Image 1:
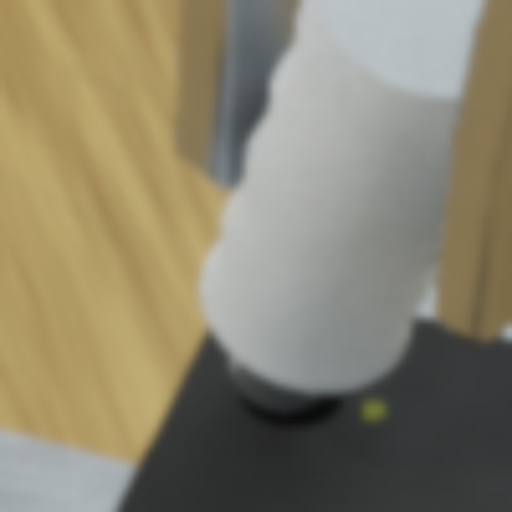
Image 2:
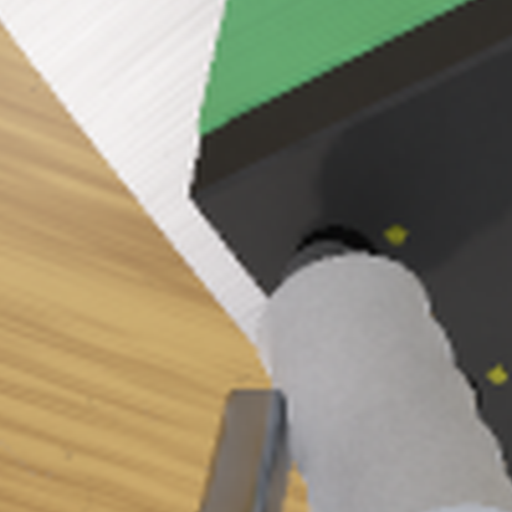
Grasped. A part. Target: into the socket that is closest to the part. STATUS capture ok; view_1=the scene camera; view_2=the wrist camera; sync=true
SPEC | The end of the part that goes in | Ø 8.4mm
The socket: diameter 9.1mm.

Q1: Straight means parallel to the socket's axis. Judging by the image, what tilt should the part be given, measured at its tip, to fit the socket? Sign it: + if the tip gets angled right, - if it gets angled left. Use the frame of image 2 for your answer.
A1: 15°
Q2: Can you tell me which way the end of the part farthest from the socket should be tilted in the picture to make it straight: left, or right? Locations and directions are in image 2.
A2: Left
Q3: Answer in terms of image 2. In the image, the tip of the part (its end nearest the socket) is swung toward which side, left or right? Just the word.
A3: left
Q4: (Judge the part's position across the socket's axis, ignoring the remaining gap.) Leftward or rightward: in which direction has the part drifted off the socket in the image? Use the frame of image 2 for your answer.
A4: Leftward
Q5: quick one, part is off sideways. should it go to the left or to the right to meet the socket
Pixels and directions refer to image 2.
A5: to the right
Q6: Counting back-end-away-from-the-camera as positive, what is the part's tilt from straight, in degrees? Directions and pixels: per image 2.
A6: -3 degrees
